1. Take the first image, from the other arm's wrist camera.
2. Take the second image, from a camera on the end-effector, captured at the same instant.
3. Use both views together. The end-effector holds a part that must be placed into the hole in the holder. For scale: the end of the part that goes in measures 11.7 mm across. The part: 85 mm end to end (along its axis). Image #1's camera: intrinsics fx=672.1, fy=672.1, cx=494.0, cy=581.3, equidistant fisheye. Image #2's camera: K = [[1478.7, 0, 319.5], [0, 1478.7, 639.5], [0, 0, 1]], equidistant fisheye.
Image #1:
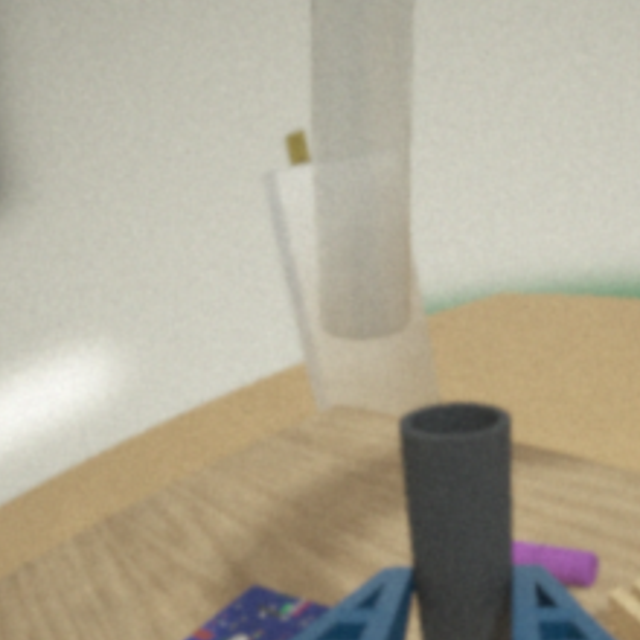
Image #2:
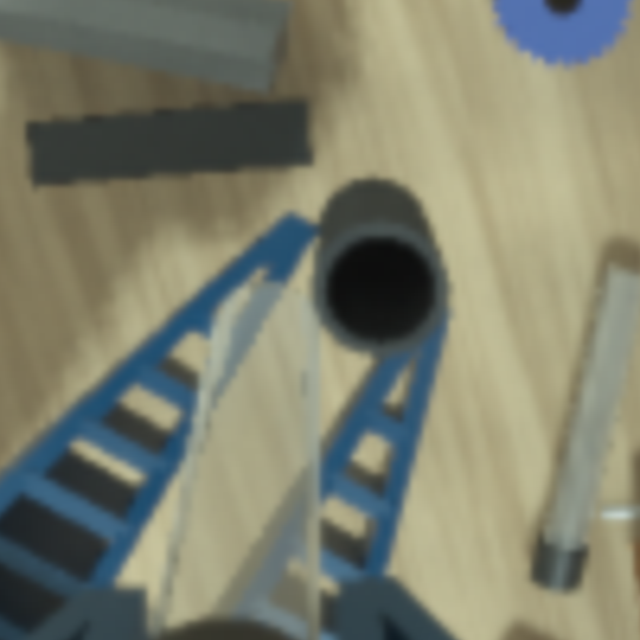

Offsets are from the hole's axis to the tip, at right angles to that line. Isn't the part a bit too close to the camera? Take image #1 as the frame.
Yes
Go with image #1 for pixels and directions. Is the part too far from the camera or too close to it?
Too close to the camera, by 6.0 mm.
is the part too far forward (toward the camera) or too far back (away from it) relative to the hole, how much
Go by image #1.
too far forward, 6.0 mm
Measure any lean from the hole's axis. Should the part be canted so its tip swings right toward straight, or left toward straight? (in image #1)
Right
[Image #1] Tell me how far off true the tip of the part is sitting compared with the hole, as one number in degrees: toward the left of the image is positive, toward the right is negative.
3°
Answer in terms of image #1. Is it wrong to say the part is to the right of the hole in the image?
Yes
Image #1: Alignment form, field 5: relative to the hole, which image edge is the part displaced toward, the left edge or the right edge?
Left edge
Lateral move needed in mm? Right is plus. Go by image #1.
11.2 mm
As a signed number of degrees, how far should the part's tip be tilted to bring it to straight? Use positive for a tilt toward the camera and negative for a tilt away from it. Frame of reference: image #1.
+6°
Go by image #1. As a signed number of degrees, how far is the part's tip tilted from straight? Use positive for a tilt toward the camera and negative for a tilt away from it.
-6°
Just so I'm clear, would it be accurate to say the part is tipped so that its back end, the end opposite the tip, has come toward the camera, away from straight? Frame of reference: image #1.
Yes
